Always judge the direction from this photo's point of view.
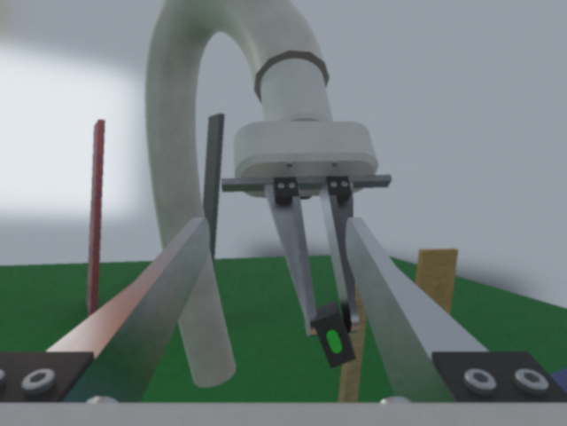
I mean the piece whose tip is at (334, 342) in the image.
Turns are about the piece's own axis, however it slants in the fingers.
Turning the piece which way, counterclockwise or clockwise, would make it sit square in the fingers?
clockwise
